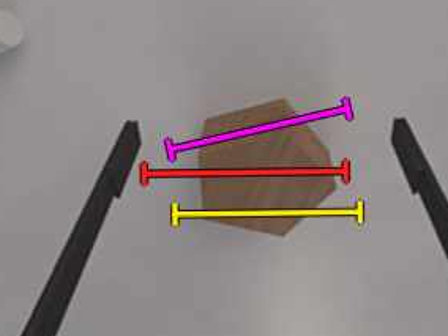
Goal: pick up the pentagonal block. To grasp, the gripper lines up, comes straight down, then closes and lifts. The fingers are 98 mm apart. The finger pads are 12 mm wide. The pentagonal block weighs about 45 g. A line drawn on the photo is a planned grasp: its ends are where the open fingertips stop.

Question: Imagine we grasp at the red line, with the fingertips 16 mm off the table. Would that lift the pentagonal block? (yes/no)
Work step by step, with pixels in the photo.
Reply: Open fingertips: (144, 173) and (345, 171)
Way in: clear.
The fingers overlap it by 10 mm from their tips.
Width at the pads: 63 mm
Once gripped, the pads press on it head-on.
Weight: about 45 g
Center of mass: (262, 168), 4 mm horizontally from the middle of where it's gripped
The pads can hold that.
Answer: yes
